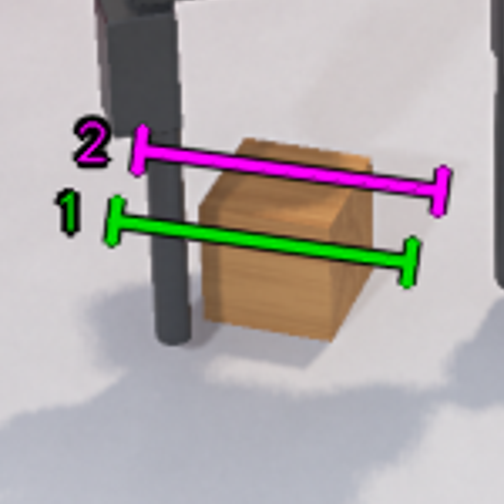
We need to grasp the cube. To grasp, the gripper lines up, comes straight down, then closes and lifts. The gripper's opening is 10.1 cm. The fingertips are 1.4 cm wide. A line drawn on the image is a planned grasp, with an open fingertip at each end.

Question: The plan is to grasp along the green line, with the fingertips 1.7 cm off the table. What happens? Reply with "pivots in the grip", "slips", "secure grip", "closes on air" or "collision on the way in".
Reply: secure grip
